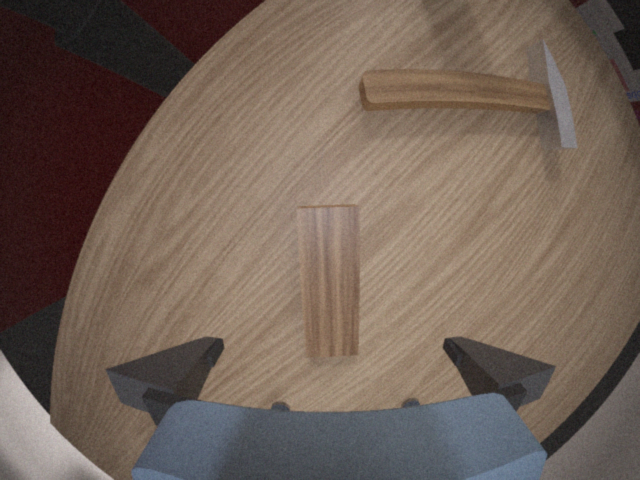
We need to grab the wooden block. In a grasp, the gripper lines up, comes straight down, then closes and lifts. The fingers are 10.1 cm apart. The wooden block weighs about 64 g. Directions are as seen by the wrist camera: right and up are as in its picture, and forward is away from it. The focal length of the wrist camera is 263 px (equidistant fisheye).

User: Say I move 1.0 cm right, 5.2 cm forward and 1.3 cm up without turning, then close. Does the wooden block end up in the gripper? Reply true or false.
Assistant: false

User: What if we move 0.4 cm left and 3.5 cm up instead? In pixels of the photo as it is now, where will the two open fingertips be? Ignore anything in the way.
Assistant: [210, 267] and [441, 270]

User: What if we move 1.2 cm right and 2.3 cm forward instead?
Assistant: [260, 329] and [445, 326]
